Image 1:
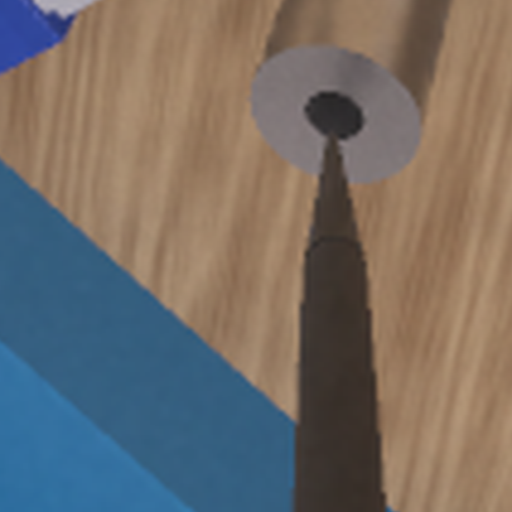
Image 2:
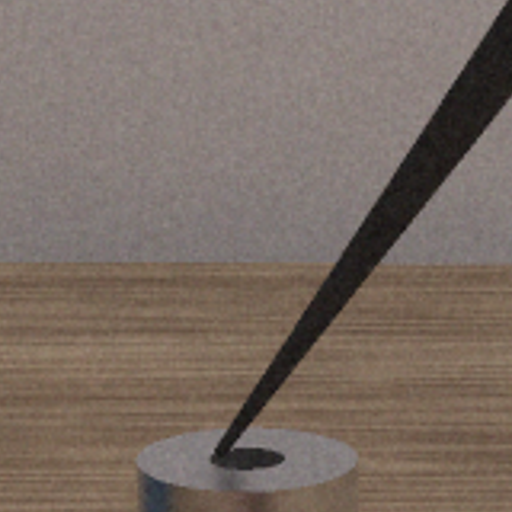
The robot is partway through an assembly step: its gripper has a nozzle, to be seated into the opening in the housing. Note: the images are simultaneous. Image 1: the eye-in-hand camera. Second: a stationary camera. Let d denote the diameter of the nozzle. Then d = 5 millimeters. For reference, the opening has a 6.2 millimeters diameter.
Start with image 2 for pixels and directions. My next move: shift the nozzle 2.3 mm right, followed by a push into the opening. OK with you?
No. Swing the nozzle's tail end 34° left and 9° away from the camera, pivoting on its tip. Then make that move, and guide it straight in.

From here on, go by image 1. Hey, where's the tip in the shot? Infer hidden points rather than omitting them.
[332, 135]

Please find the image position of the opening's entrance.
[334, 115]

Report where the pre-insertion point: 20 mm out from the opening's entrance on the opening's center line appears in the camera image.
[289, 273]

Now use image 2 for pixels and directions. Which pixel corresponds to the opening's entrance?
[246, 458]

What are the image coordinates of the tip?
[218, 453]

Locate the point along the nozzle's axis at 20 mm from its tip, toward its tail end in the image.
[356, 262]

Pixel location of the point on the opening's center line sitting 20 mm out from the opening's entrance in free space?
[244, 217]

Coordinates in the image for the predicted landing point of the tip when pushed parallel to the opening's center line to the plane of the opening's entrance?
[218, 459]

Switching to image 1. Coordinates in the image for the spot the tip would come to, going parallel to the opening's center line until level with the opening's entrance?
[332, 132]

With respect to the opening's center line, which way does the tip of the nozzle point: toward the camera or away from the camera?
away
